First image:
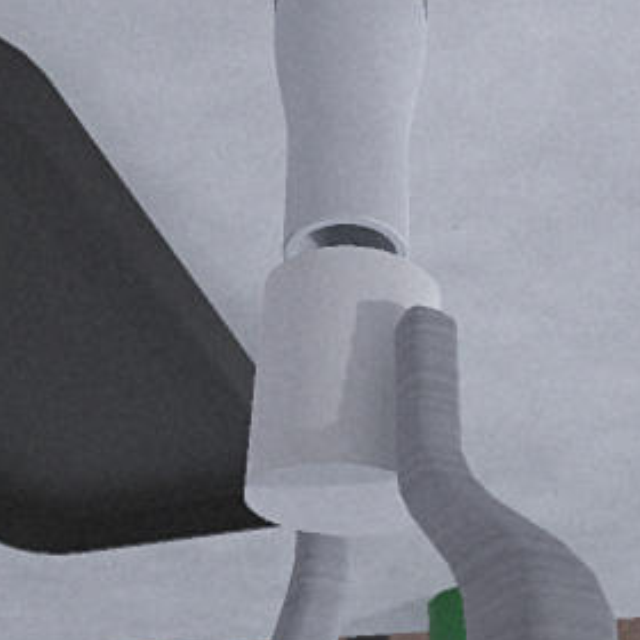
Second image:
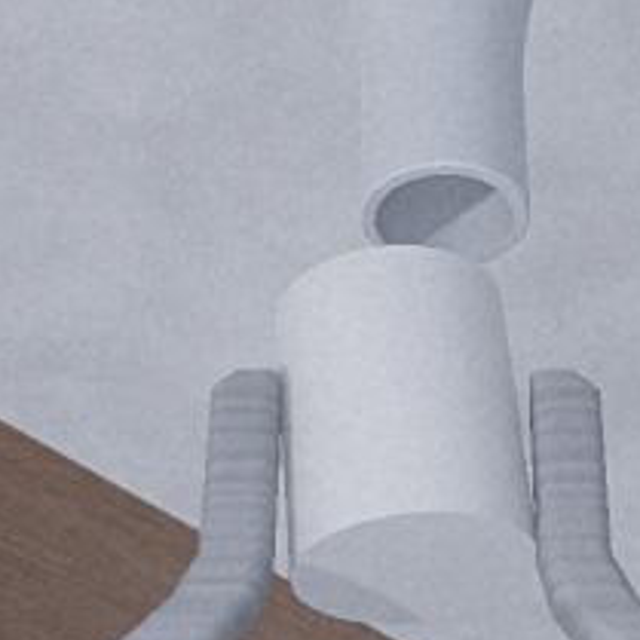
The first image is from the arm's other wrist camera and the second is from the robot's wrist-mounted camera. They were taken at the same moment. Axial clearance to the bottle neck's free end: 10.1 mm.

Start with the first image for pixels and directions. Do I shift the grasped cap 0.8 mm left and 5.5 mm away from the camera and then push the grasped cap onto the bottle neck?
No. Tilt the grasped cap's tail end 4.8° toward the camera, pivoting on its leading end. Then make that move, and push it straight on.
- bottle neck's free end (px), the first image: [346, 258]
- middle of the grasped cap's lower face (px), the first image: [351, 295]
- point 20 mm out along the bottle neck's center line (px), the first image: [343, 387]
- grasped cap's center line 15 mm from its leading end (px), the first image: [345, 404]
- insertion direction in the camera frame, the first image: [0.00, -0.87, 0.50]
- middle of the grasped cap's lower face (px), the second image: [389, 313]
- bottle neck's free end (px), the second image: [444, 220]
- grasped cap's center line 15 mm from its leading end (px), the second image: [402, 448]
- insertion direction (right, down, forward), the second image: [0.00, -0.87, 0.50]
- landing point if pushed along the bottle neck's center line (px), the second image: [390, 229]
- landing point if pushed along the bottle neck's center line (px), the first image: [352, 231]
